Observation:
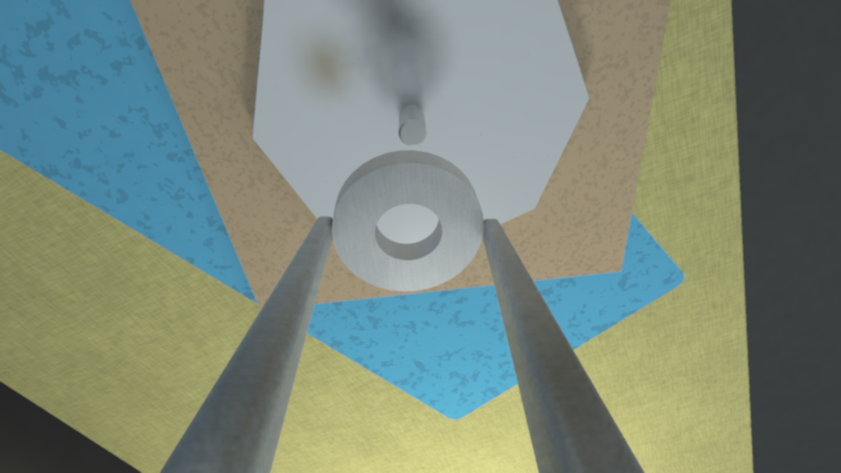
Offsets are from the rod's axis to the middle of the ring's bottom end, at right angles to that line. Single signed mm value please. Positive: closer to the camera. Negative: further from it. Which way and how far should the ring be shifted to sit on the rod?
0.9

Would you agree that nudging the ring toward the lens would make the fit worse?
No

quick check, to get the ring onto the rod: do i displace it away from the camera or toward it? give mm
toward the camera, 0.9 mm

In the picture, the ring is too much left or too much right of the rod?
Too much left

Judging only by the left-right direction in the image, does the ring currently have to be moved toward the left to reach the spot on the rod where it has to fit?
No
